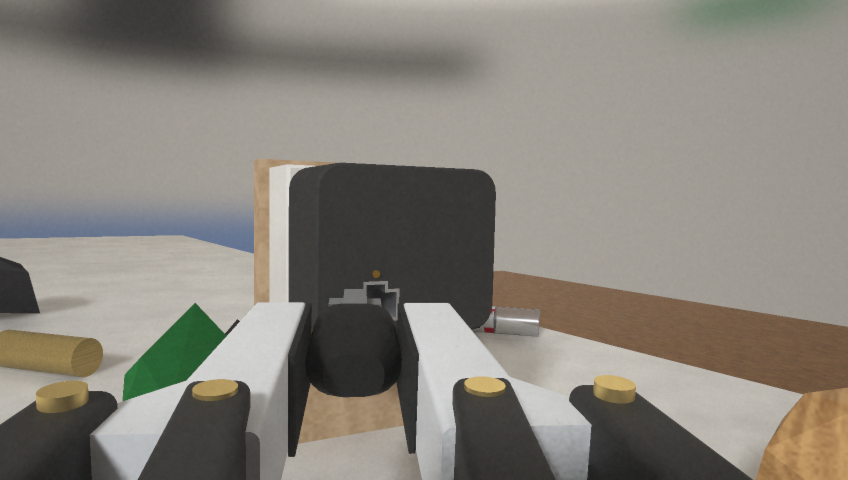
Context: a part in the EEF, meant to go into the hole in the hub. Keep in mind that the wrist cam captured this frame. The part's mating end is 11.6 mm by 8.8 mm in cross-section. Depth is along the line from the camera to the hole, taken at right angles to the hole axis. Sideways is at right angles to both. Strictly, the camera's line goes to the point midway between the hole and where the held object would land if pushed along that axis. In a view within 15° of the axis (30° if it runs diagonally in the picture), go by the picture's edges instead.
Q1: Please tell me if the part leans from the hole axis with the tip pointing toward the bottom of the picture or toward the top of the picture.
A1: Up
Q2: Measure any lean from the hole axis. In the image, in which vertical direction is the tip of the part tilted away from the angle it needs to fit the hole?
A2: Up
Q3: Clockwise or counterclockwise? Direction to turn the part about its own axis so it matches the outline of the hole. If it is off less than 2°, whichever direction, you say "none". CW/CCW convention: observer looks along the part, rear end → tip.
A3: none
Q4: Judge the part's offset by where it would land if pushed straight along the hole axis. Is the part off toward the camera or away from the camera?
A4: toward the camera
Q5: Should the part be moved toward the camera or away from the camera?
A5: away from the camera
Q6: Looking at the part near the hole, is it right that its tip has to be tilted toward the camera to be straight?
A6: Yes
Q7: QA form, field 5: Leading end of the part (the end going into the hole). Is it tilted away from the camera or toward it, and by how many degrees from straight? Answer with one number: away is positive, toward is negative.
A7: 16°
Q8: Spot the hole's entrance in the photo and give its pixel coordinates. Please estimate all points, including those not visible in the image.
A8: [375, 305]
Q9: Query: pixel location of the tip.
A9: [354, 311]
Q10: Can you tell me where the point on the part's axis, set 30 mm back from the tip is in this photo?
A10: [354, 356]
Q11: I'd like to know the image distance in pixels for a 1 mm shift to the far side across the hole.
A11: 3.5
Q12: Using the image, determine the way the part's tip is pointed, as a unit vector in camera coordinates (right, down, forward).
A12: [-0.11, -0.14, 0.98]
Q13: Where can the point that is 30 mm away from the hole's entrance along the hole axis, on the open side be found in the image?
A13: [427, 330]
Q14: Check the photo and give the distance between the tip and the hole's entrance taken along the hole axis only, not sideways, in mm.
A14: 14 mm
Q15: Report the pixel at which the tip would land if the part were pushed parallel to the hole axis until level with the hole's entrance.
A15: [336, 301]
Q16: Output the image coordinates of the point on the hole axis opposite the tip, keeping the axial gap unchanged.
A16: [396, 316]
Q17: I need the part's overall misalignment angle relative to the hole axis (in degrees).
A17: 20°
